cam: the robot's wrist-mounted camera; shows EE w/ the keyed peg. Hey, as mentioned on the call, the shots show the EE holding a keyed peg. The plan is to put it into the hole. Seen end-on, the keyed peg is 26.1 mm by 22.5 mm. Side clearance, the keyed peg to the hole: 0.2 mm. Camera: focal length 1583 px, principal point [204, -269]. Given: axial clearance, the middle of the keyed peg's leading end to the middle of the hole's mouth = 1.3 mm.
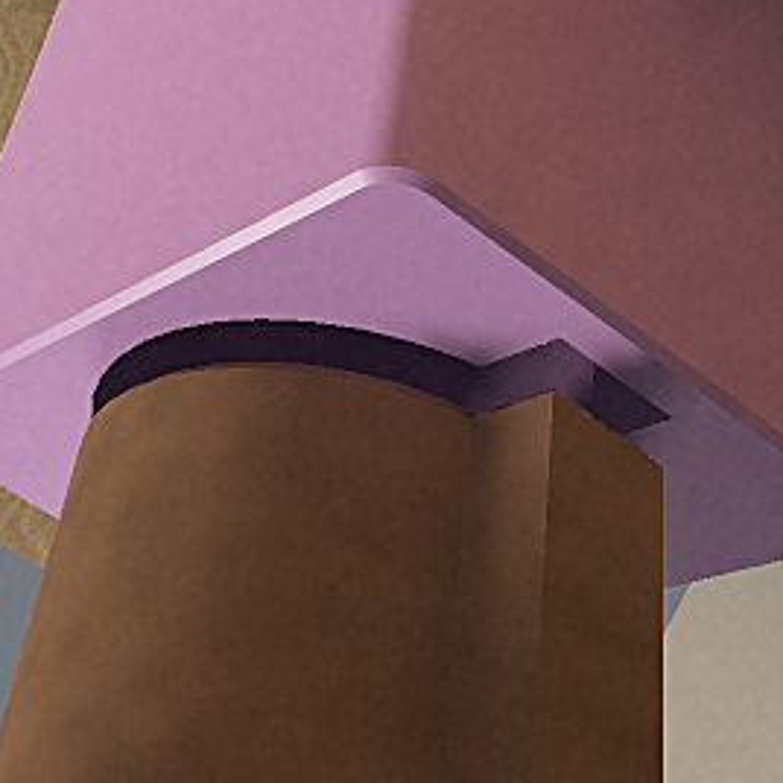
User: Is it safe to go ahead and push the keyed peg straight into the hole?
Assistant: Yes. It's lined up and straight, so slide it straight in.
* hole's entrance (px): [346, 472]
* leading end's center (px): [339, 501]
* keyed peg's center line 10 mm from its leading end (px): [298, 762]
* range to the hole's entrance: 7.6 cm
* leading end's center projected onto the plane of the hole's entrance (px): [343, 473]
